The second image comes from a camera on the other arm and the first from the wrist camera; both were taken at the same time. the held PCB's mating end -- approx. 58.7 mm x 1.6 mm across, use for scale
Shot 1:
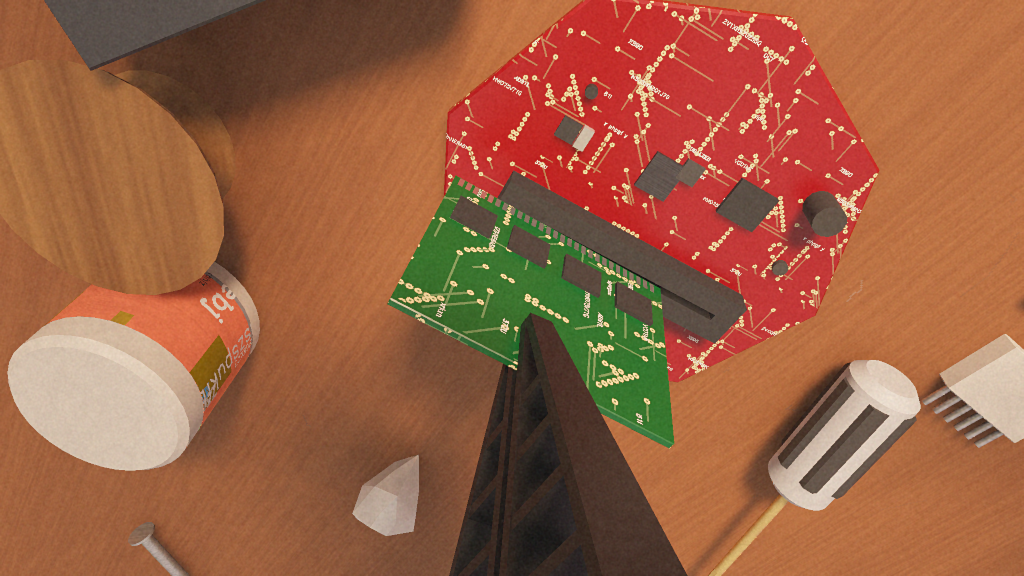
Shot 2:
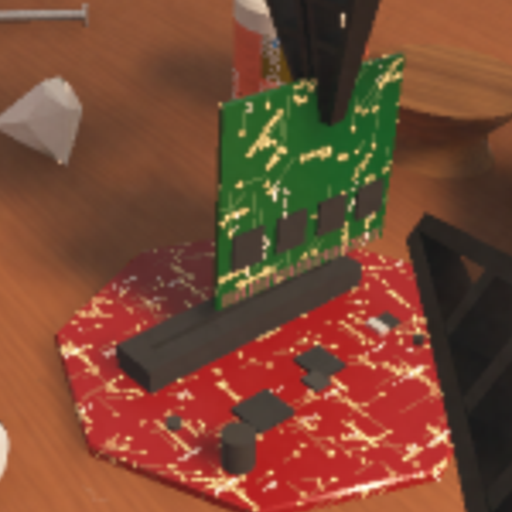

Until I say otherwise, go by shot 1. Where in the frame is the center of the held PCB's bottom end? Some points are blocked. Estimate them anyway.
(559, 235)
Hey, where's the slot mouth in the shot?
(618, 267)
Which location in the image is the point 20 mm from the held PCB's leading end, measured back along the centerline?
(552, 277)
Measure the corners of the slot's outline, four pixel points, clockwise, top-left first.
(522, 212), (713, 314), (708, 319), (518, 218)
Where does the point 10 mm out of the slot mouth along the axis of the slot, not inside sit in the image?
(619, 288)
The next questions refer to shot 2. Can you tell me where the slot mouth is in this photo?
(245, 301)
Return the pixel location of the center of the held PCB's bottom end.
(302, 270)
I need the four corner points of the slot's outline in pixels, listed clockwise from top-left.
(151, 345), (325, 259), (330, 263), (156, 349)
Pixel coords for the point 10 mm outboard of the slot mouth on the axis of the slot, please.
(246, 268)
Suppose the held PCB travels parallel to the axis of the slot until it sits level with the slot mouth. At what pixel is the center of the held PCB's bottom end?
(302, 277)
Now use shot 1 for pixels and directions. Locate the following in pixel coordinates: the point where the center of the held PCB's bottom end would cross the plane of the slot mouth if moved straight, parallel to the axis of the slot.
(559, 231)
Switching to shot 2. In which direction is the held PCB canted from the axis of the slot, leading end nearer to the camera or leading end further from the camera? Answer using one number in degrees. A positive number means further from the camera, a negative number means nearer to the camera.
-2
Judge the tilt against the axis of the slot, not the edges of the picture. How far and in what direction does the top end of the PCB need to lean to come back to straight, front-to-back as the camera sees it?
2° toward the camera
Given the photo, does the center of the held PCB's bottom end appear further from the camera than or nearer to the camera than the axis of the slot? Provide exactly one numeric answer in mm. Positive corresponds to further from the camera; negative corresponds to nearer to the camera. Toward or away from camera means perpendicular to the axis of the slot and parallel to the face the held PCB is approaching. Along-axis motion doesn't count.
11.6
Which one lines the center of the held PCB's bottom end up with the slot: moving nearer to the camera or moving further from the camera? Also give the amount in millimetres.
Nearer, 11.6 mm
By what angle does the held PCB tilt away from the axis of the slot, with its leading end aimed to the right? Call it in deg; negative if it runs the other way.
-1
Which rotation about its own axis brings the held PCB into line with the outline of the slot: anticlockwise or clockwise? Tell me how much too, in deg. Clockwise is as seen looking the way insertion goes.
0°
